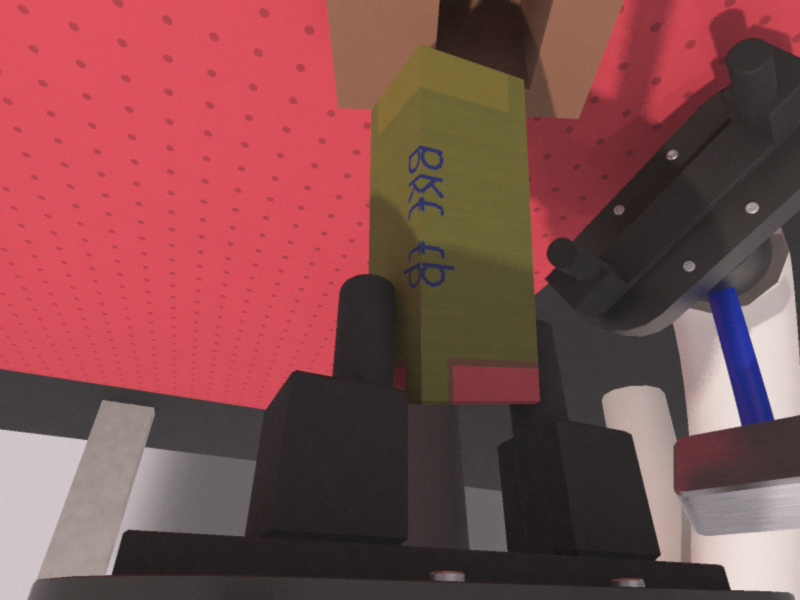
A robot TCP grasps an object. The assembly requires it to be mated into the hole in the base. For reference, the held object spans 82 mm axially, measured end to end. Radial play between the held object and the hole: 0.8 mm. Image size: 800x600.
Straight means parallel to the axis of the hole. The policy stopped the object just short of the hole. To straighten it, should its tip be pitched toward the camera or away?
Its tip should be pitched away from the camera.
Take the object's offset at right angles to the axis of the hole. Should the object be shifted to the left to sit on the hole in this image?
No
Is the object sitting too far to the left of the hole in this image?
Yes
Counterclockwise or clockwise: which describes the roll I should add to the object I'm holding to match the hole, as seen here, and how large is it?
Counterclockwise, 24.9°.
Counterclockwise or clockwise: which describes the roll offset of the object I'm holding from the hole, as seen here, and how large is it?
Clockwise, 24.9°.
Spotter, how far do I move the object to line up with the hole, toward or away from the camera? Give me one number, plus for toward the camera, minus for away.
-3.2 mm
